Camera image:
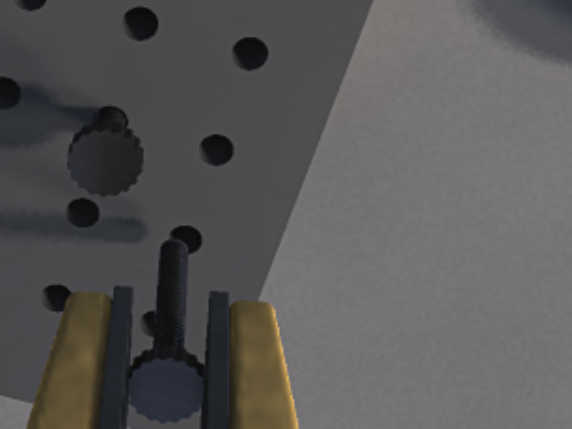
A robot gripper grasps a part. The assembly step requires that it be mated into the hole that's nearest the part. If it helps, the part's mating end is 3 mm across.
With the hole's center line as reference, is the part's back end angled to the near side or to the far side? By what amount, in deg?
0 degrees
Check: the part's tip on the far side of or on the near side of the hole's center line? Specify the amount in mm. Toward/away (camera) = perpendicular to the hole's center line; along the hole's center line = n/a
near side, 0.7 mm
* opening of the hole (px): (185, 240)
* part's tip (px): (174, 250)
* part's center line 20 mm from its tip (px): (167, 365)
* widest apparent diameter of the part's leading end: 28 px
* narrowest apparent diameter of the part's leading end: 24 px
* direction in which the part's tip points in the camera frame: [0.08, -0.54, 0.84]
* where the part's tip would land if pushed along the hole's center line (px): (175, 233)
